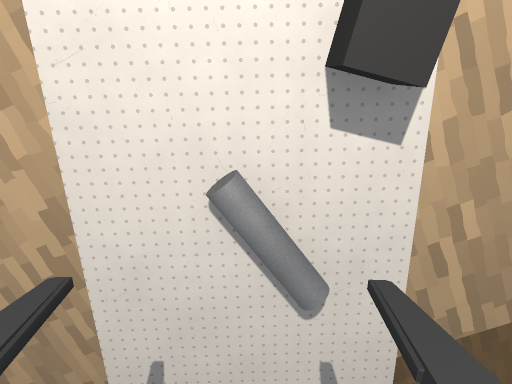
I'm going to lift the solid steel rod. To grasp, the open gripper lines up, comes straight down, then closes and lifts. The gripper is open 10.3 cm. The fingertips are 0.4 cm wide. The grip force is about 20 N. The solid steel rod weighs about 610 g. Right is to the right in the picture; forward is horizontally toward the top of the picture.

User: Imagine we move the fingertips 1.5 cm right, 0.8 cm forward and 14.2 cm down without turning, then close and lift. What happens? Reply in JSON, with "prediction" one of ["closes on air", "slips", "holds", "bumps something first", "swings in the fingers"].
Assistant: {"prediction": "closes on air"}
